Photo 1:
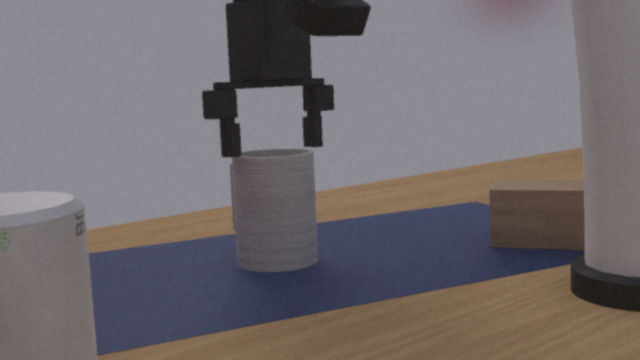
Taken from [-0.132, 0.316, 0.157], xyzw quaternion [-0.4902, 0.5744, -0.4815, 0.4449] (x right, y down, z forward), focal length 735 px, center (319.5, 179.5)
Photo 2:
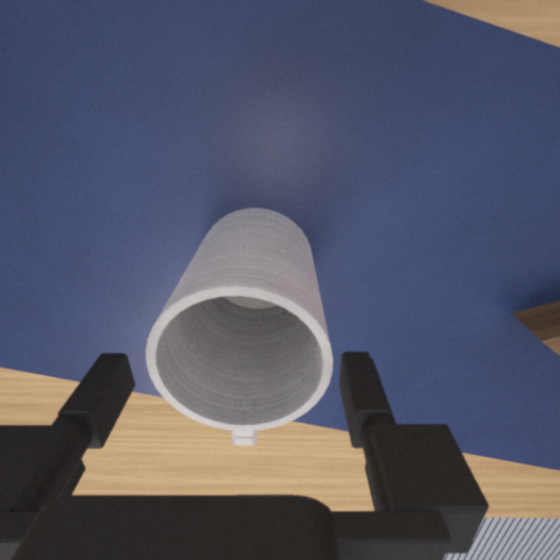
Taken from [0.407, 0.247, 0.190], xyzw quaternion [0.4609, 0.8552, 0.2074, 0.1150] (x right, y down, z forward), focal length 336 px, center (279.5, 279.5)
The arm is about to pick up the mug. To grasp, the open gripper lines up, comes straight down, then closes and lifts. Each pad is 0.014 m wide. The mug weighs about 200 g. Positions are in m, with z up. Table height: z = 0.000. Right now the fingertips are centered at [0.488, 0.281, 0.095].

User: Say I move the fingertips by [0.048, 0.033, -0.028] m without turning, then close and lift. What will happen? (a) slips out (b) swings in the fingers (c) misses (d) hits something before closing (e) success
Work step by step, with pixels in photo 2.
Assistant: Open fingertips: [178, 417] and [325, 417]
Their height above the table: 0.068 m
Way in: clear.
The fingers overlap it by 0.015 m from their tips.
Width at the pads: 0.011 m
Once gripped, the pads press on it head-on.
Weight: about 200 g
Center of mass: [251, 307], 0.050 m horizontally from the middle of where it's gripped
The pads can hold that.
Answer: e
